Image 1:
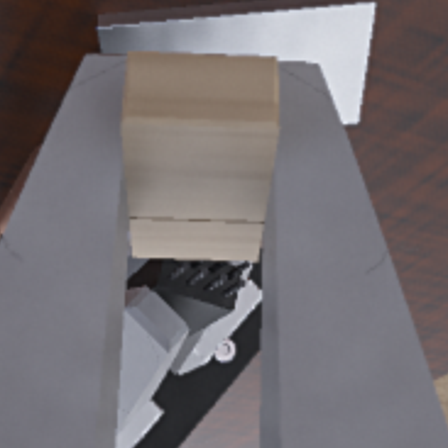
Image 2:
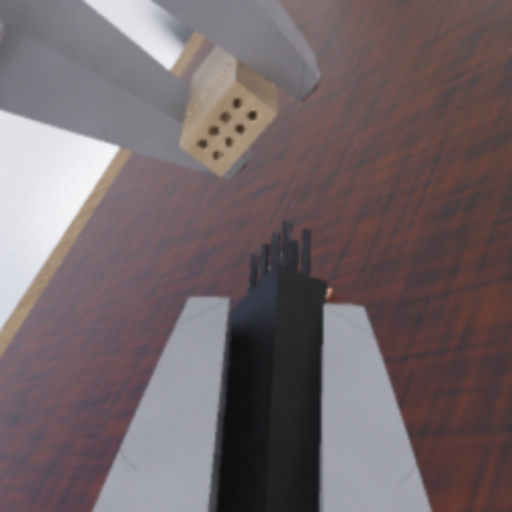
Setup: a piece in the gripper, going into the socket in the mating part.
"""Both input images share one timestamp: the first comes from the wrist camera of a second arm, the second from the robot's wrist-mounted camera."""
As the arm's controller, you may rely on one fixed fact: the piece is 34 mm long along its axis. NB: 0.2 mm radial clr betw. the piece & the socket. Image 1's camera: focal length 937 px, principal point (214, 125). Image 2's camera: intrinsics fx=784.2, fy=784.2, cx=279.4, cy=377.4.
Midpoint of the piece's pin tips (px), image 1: (216, 264)
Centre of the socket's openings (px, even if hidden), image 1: (196, 226)
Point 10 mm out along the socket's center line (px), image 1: (194, 269)
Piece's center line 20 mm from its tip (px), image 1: (173, 296)
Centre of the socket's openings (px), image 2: (227, 130)
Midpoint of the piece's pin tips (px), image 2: (279, 243)
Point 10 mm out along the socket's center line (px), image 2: (223, 167)
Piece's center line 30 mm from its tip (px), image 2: (266, 492)
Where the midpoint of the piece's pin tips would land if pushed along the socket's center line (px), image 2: (279, 147)
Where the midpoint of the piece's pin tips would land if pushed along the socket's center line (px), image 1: (224, 168)
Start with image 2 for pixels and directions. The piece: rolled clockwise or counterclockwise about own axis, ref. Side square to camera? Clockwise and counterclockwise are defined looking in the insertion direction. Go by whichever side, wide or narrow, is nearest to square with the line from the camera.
Clockwise
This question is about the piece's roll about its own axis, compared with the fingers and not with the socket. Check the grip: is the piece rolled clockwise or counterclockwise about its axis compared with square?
Clockwise
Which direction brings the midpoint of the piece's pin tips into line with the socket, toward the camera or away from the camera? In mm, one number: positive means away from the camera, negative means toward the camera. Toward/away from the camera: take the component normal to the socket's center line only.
-1.9
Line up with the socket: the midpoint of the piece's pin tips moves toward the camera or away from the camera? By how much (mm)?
Toward, 1.9 mm
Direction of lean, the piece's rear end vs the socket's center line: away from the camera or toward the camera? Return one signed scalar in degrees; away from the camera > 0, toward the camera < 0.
20
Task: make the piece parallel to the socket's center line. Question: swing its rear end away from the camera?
No
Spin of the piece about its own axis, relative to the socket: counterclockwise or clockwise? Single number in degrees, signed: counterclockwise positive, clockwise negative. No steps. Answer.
10
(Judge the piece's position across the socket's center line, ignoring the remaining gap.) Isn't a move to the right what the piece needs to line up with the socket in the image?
No
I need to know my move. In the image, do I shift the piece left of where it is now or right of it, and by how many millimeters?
Left of it, 7.2 mm
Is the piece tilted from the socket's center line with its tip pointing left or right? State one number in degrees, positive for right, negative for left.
1
